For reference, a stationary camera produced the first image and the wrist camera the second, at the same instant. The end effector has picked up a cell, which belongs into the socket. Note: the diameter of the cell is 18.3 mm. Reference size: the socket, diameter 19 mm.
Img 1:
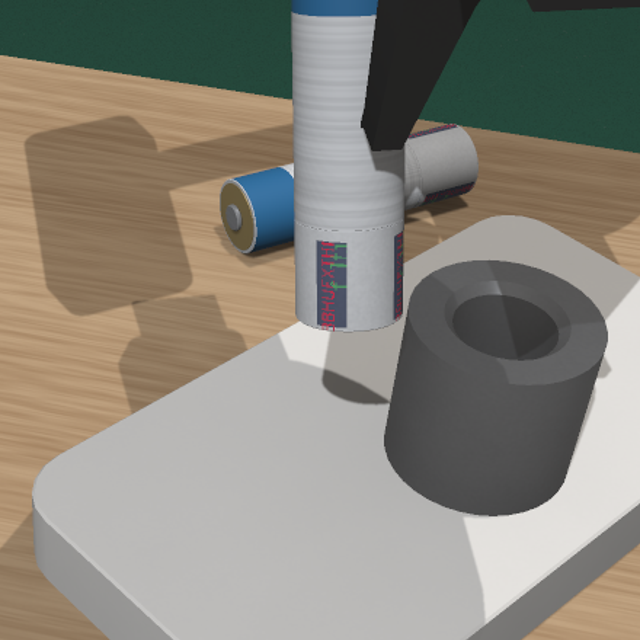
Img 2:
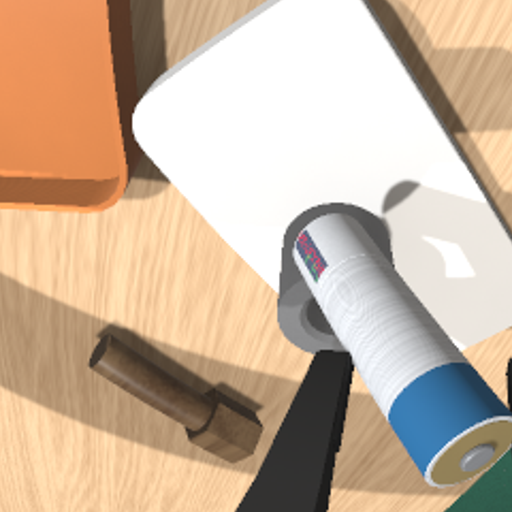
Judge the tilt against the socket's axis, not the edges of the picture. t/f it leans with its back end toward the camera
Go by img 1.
false
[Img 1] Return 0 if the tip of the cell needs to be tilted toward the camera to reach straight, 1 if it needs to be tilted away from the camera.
1
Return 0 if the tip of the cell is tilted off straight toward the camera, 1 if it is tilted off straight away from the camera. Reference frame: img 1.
0
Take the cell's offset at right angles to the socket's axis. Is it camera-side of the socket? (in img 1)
Yes.
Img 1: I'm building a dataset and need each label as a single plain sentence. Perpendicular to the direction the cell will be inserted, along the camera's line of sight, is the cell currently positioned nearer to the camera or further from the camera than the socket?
It is positioned nearer to the camera.
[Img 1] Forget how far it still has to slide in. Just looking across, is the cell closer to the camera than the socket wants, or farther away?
closer
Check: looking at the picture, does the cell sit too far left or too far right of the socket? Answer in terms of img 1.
Too far left
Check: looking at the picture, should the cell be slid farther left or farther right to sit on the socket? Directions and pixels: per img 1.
Farther right
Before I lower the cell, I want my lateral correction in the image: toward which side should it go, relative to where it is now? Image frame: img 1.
The right.
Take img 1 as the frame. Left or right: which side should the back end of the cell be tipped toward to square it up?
Right
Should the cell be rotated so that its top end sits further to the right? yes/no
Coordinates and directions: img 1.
yes
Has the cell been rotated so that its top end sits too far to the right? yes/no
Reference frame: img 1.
no
